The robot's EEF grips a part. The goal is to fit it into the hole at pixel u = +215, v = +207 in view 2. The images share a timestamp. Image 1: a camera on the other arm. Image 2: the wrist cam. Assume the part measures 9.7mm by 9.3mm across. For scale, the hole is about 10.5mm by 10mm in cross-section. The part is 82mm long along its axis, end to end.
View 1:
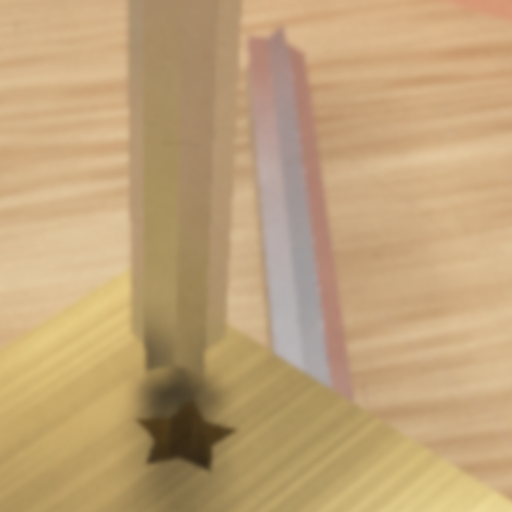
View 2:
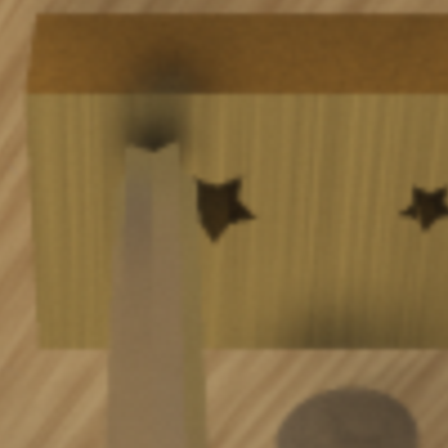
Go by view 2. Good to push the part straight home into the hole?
Not yet. Turn the part 4° clockwise, as seen from its rear end. Shift the part 7.2 mm right and 6.8 mm away from the camera. Then slide it straight in.
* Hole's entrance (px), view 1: (184, 436)
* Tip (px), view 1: (177, 345)
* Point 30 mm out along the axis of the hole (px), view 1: (190, 180)
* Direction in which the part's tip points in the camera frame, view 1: [0.01, 0.69, 0.72]
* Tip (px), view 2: (155, 173)
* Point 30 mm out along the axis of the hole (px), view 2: (224, 352)
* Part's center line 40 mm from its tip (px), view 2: (154, 377)
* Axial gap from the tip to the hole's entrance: 3.1 mm
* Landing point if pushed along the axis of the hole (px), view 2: (155, 160)
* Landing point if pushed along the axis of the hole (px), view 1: (176, 368)
